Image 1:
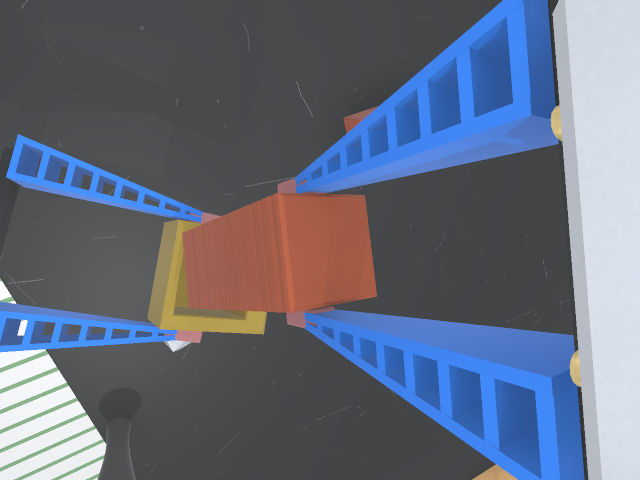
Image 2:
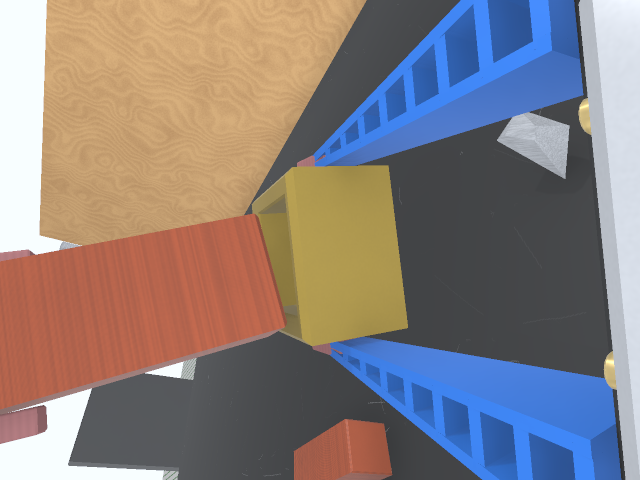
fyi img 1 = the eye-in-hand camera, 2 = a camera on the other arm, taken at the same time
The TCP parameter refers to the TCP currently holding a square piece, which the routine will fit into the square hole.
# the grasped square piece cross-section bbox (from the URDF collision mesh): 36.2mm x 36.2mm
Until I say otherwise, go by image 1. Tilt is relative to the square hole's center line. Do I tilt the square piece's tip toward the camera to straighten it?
No.

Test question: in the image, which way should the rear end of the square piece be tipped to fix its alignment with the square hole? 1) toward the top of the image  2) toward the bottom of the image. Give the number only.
2

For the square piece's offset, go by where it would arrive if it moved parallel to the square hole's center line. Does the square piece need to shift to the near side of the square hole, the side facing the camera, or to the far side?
far

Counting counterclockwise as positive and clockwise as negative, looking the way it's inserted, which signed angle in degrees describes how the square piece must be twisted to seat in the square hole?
-13°

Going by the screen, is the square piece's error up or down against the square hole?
The error is up on the screen.

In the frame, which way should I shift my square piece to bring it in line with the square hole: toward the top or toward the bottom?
bottom
